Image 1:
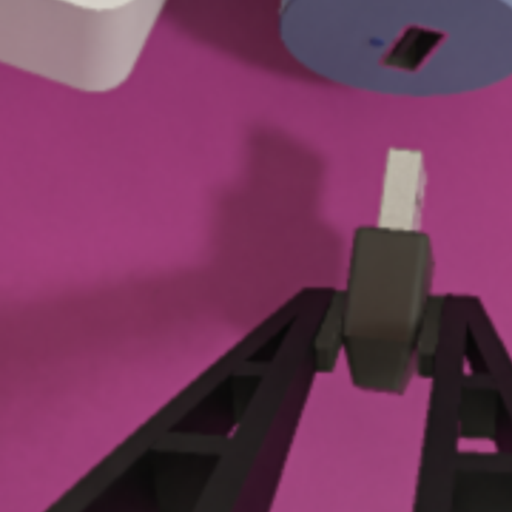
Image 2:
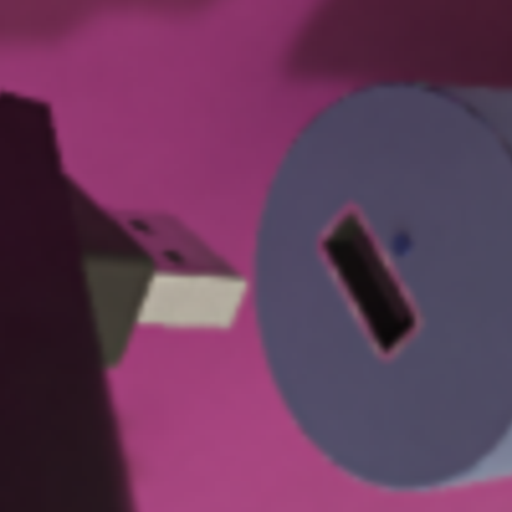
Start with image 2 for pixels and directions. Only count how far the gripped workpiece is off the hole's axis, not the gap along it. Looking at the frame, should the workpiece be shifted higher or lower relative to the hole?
Lower
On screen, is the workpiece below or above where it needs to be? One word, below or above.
above
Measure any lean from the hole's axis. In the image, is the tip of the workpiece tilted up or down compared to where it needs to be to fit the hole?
down
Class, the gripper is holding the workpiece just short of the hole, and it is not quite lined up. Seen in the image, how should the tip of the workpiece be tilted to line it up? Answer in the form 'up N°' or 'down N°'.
up 5°
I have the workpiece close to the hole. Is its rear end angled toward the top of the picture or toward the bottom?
Top
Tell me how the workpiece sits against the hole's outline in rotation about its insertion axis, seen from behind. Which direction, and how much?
Counterclockwise, 23 degrees
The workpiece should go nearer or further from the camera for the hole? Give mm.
Nearer, 3.7 mm.
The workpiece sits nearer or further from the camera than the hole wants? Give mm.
Further, 3.7 mm.
